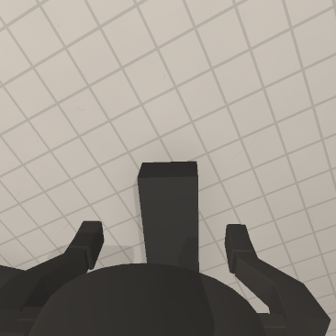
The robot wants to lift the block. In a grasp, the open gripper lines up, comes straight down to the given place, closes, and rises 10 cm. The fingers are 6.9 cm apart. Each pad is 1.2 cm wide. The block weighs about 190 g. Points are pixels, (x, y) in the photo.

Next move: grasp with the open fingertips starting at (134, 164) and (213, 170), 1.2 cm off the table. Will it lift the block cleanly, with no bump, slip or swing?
Yes.
